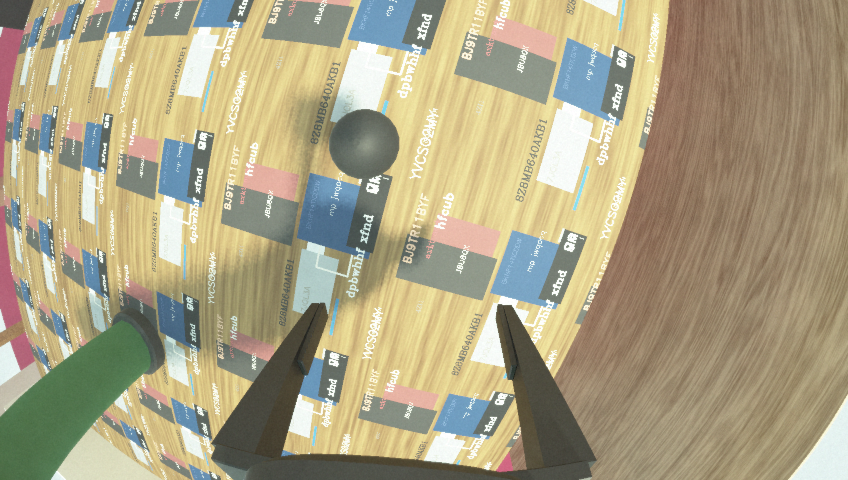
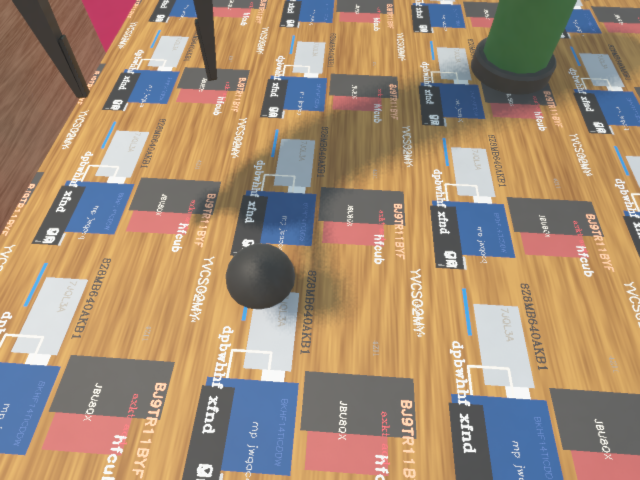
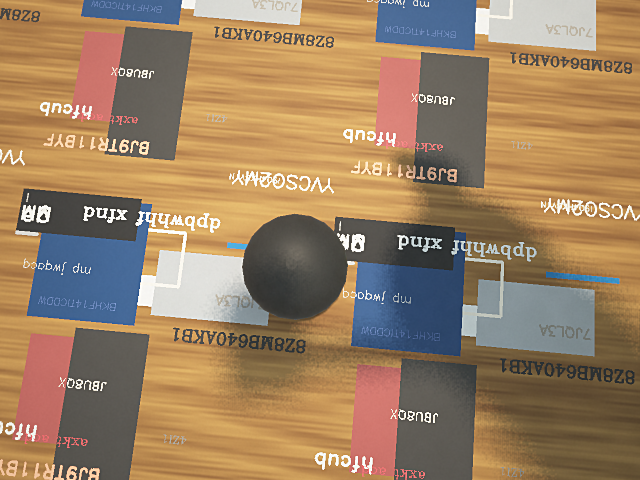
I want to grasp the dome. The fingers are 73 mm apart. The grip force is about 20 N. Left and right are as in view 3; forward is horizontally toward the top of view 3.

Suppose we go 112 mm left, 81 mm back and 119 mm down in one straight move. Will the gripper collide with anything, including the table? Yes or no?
No
